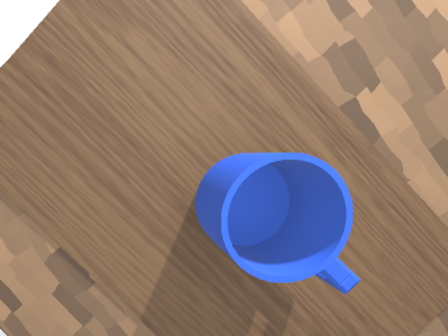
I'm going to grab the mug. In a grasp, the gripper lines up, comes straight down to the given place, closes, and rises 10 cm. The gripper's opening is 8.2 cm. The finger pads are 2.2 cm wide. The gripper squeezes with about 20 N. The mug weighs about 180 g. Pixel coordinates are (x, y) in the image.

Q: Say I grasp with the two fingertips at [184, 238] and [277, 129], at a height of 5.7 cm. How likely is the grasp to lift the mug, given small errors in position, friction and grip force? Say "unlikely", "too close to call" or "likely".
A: too close to call
